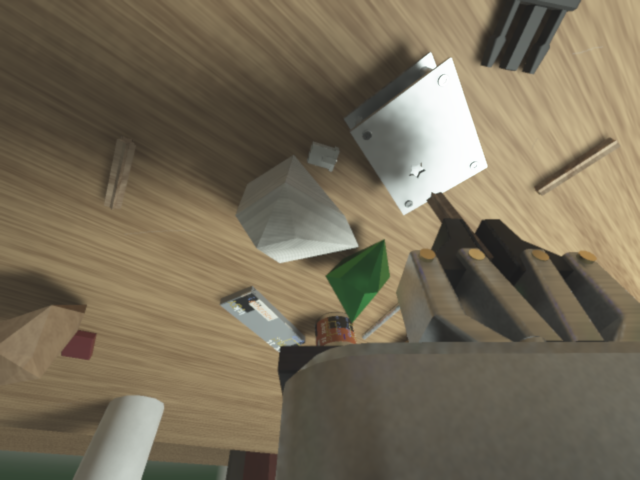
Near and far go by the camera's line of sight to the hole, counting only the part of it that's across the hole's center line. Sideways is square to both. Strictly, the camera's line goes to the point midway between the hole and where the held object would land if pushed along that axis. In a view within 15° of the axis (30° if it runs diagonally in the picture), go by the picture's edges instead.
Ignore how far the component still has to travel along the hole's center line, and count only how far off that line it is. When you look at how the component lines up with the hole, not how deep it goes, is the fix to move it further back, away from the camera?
No

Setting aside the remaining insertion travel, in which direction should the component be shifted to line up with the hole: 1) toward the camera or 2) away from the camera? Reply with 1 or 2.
1

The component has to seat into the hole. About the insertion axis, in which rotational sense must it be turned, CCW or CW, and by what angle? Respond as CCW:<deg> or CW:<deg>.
CCW:18

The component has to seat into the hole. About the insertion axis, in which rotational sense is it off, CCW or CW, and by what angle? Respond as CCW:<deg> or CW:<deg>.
CW:18
